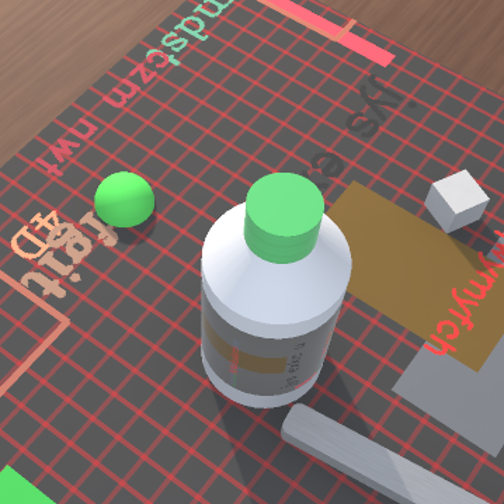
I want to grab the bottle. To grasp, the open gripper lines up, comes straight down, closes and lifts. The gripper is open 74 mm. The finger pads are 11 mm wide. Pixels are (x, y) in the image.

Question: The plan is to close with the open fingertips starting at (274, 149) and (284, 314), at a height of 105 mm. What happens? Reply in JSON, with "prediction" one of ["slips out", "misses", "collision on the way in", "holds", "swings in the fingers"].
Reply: {"prediction": "holds"}
